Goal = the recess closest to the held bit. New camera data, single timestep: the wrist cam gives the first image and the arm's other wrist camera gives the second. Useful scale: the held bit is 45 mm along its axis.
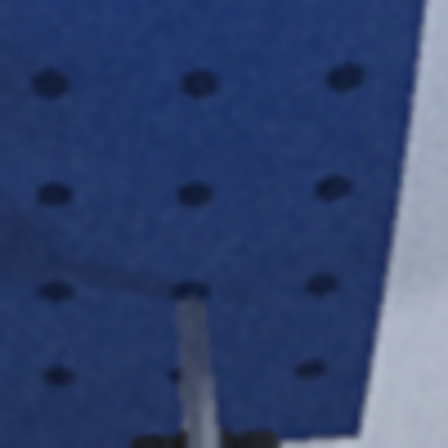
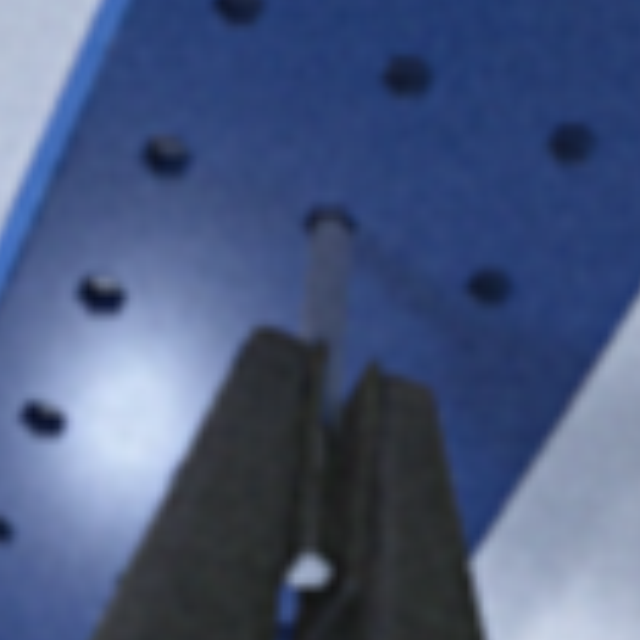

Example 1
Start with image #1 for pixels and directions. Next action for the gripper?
It's lined up and straight, so slide it straight in.

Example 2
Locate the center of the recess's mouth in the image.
[190, 293]

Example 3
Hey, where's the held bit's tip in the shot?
[190, 306]

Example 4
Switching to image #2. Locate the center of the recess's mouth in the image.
[330, 226]

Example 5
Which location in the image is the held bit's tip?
[330, 236]

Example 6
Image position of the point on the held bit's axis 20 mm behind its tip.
[320, 367]

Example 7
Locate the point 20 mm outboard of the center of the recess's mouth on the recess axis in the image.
[320, 352]

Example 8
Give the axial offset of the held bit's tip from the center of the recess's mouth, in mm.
2.1 mm

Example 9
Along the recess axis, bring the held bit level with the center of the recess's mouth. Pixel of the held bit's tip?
[331, 224]

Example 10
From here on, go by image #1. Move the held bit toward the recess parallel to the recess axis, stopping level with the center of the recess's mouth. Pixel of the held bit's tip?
[190, 294]

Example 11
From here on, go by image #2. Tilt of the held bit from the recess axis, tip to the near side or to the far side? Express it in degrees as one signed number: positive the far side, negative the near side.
-1

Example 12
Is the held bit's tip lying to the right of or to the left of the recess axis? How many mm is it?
right, 0.1 mm
